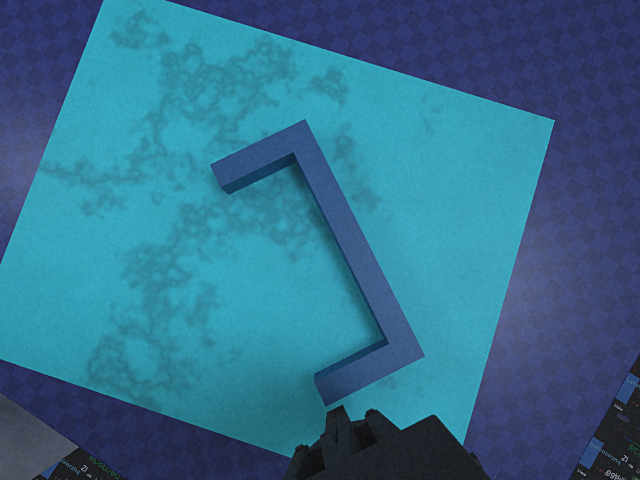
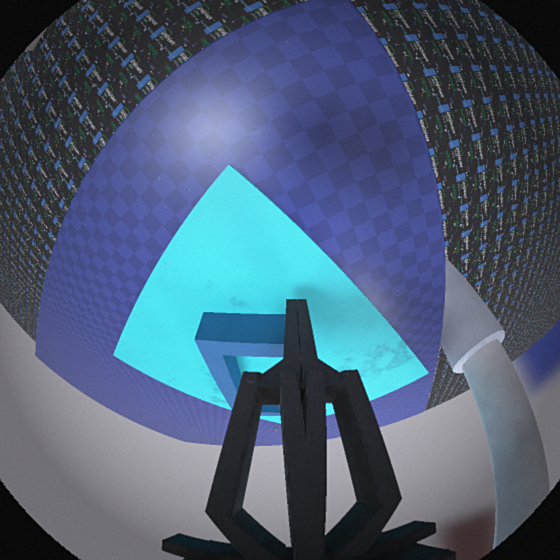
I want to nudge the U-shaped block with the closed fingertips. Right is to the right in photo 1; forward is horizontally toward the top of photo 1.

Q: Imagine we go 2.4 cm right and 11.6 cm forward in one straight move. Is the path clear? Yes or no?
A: No
